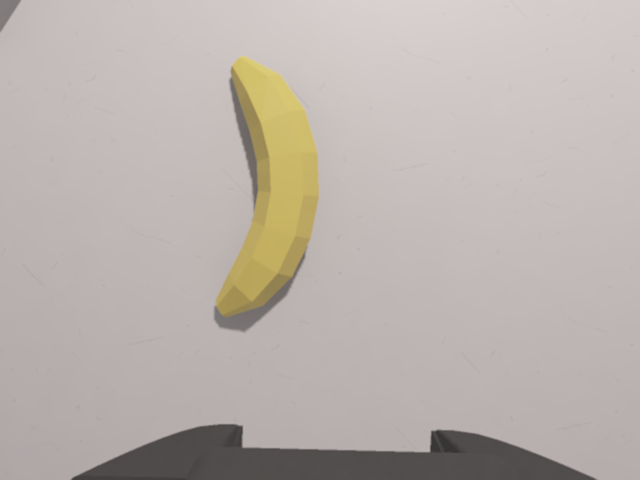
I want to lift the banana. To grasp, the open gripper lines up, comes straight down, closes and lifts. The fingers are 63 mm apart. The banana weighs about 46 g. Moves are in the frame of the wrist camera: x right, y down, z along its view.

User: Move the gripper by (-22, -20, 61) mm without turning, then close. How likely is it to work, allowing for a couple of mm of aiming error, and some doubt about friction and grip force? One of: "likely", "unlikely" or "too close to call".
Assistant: unlikely

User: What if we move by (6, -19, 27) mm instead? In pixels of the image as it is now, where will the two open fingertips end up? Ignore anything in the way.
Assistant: (267, 359) and (429, 363)

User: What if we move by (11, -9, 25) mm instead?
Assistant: (282, 387) and (444, 391)

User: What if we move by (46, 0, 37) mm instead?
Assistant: (369, 400) and (522, 404)

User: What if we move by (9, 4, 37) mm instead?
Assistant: (278, 411) and (432, 415)
